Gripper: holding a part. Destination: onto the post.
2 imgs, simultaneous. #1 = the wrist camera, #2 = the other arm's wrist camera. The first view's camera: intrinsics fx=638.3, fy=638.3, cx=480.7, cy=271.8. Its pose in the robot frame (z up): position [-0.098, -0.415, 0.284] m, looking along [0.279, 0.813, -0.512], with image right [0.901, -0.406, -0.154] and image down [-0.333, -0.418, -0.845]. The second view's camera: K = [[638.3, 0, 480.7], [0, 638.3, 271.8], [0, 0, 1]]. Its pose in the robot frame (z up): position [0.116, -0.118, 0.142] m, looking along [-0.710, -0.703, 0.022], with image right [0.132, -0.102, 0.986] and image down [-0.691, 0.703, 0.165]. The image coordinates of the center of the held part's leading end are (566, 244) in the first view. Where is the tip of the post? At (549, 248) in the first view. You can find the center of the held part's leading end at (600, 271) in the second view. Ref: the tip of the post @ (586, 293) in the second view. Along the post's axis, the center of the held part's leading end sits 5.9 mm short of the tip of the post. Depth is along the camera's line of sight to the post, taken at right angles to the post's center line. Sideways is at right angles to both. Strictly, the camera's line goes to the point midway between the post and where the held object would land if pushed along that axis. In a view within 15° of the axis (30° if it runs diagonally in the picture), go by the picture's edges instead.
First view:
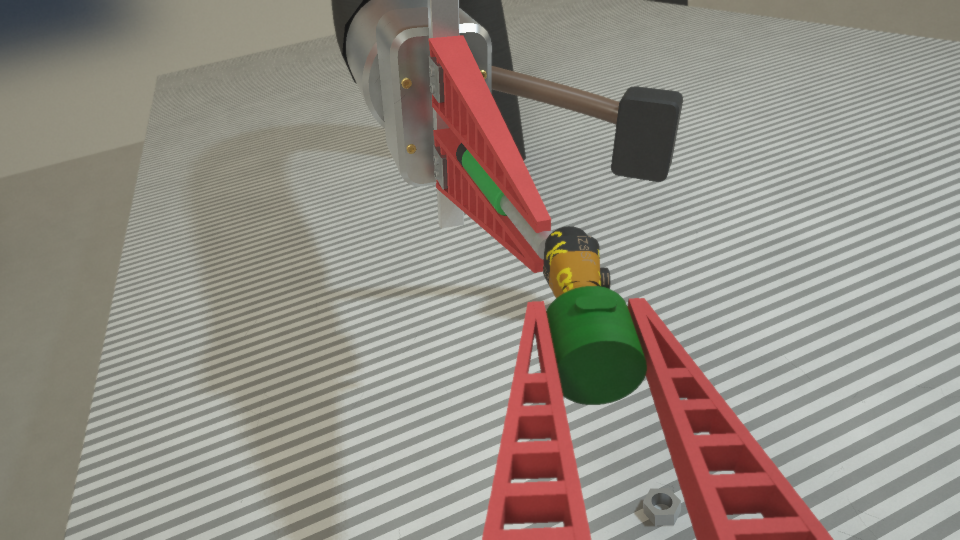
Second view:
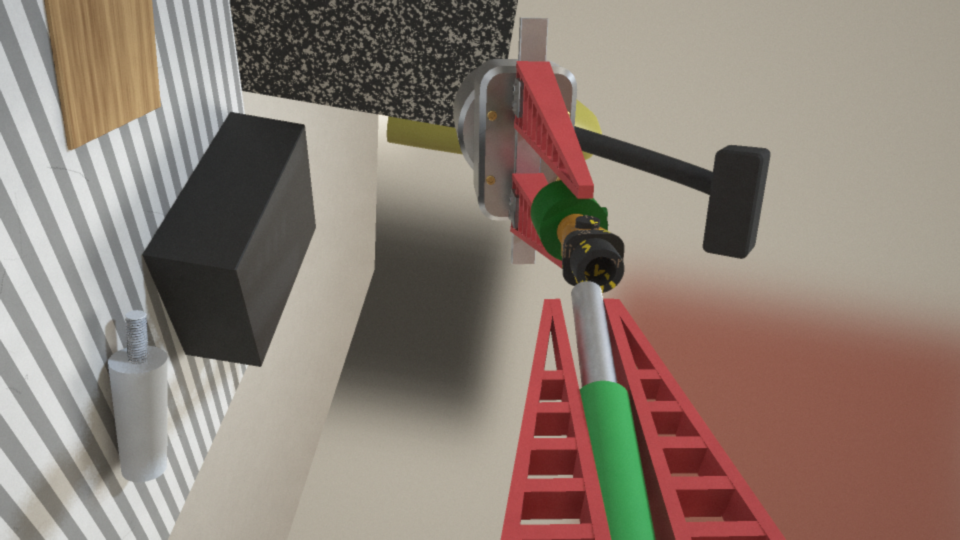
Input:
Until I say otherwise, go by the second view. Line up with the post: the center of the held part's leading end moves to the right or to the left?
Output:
left
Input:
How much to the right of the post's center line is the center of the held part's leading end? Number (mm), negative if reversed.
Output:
+5.0
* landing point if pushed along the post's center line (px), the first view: (559, 236)
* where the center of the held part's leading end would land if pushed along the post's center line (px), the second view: (602, 284)
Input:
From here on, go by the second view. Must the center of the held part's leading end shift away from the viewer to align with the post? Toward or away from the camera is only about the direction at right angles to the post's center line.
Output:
yes
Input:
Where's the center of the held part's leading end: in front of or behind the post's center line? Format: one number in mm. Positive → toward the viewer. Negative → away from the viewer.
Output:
+2.3
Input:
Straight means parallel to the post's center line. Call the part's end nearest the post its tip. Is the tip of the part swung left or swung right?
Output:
It's swung right.
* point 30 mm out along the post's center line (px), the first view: (588, 296)
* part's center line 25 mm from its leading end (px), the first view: (579, 293)
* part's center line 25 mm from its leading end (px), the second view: (581, 241)
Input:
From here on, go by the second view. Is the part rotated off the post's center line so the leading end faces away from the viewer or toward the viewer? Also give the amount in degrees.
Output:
13° toward
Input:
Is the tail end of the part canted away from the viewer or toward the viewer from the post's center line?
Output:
away
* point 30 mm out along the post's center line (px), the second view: (577, 233)
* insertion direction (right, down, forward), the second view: [-0.04, 0.62, -0.78]
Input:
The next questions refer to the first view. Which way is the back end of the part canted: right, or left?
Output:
It's canted left.
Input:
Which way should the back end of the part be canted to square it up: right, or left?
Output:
It should be canted right.
